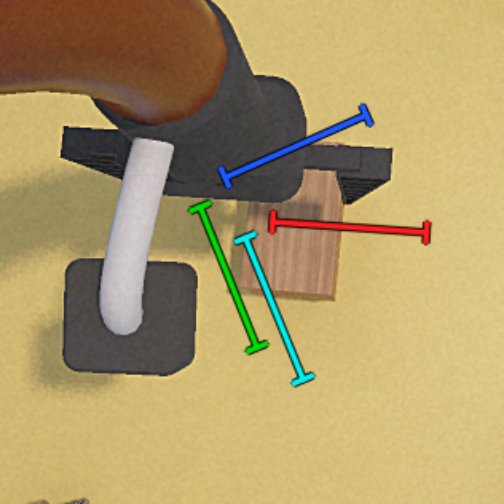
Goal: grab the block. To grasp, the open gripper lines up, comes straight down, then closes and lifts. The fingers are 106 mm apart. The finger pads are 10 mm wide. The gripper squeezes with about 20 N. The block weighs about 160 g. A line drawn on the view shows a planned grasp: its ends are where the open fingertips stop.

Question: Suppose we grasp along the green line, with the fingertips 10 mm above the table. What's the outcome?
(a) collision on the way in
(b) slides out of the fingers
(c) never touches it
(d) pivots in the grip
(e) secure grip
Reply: c
